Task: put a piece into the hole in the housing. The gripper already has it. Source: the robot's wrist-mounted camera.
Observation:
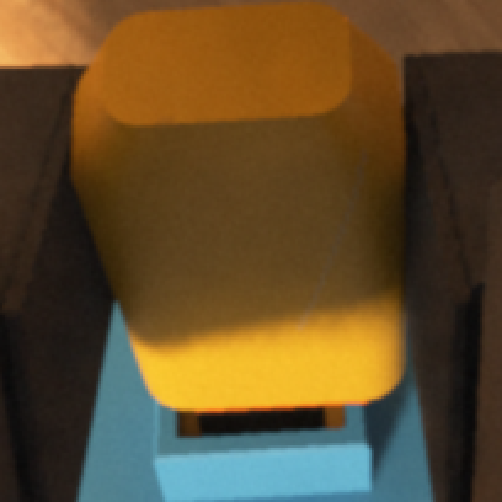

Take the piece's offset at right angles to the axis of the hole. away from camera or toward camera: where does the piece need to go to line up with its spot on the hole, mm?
away from camera, 2 mm

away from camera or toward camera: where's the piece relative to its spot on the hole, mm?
toward camera, 2 mm

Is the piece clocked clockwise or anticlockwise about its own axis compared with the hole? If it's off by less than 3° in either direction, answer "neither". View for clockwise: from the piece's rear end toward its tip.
neither

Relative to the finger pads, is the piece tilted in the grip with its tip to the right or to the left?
Right

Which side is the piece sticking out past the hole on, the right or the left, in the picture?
right

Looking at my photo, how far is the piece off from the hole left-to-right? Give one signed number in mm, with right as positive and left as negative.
+2 mm

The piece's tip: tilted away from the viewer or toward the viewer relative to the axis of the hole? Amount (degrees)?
Away, 1°

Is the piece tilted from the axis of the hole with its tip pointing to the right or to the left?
Right

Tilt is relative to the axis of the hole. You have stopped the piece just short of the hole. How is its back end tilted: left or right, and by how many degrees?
Left, 2°
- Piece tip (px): [280, 371]
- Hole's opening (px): [259, 395]
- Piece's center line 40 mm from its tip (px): [234, 106]
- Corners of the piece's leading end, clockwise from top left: [197, 340], [363, 331], [368, 404], [195, 412]
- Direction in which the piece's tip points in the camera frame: [0.07, 0.60, 0.80]
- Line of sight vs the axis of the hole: 26°
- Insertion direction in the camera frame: [0.04, 0.63, 0.78]
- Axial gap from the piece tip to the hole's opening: 0.007 m
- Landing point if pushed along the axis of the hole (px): [284, 407]
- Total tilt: 2°
